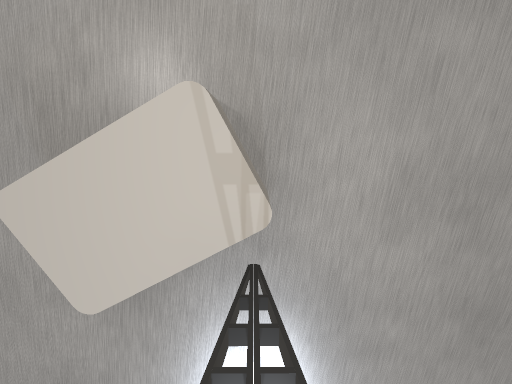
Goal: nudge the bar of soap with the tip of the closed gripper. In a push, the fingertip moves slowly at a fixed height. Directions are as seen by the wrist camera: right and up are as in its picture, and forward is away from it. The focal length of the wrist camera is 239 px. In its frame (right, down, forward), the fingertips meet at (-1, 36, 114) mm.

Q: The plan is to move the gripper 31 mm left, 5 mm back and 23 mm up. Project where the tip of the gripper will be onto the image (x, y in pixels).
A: (185, 222)

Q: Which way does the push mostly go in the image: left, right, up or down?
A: left

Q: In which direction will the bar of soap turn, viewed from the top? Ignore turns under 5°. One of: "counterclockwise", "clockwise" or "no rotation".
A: no rotation
